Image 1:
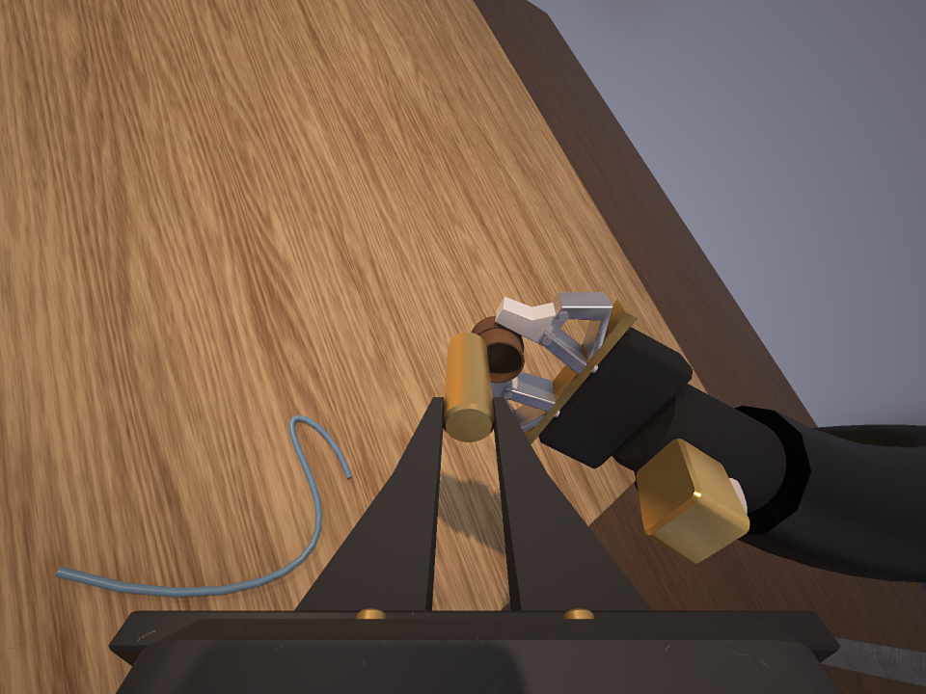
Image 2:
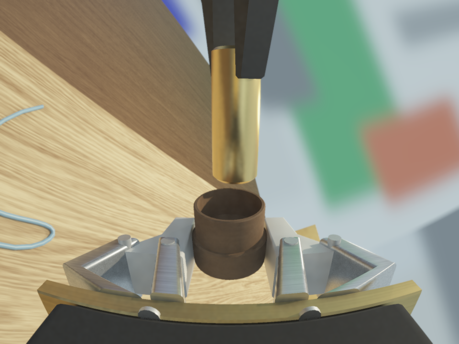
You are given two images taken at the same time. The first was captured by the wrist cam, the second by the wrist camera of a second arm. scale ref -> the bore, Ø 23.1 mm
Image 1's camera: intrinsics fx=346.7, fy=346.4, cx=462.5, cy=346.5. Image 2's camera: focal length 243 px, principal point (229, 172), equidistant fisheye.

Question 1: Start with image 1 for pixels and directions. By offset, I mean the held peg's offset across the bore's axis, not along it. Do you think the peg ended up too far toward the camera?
Yes
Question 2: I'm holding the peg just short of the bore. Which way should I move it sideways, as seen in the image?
Right.
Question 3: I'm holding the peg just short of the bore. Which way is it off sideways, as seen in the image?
Left.
